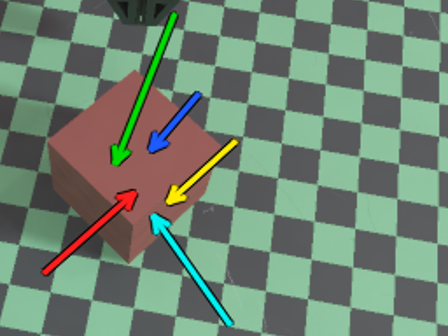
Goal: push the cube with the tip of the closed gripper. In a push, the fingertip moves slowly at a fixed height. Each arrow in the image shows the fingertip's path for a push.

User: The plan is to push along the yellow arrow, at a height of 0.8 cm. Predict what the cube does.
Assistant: It slides, and turns clockwise by about 45° (seen from above).
